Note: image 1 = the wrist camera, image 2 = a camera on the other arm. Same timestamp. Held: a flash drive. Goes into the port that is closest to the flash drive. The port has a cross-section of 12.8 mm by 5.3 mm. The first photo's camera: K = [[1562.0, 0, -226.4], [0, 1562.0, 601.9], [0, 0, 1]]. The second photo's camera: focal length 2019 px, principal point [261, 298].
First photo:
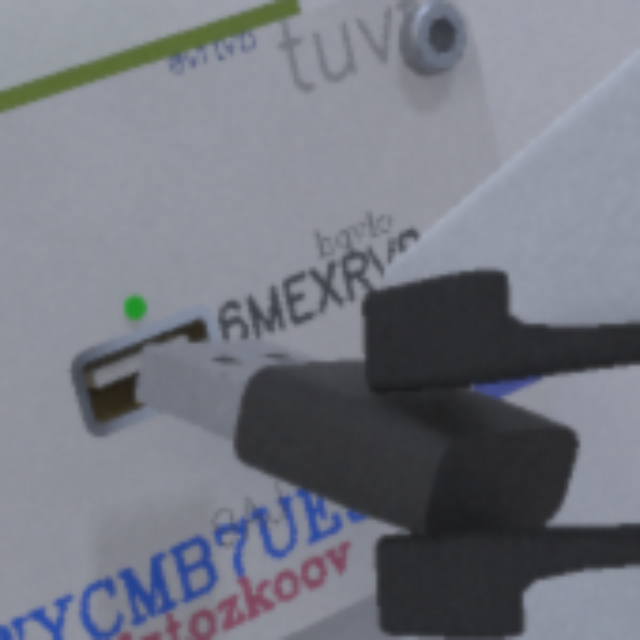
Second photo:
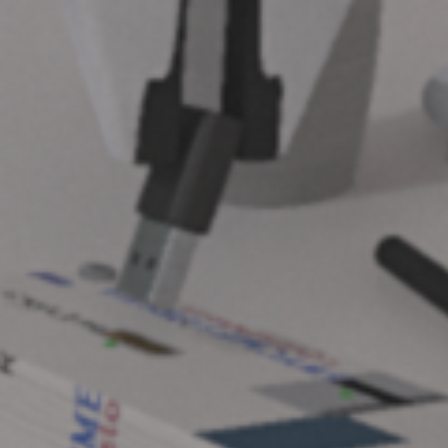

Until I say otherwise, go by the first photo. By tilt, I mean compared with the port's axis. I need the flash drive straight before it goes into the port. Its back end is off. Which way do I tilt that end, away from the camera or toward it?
Toward the camera.

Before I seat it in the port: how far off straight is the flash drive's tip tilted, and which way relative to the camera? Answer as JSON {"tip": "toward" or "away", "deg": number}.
{"tip": "toward", "deg": 5.1}

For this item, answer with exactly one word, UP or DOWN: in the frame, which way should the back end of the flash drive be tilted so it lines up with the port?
UP

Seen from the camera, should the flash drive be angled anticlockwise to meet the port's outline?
Yes
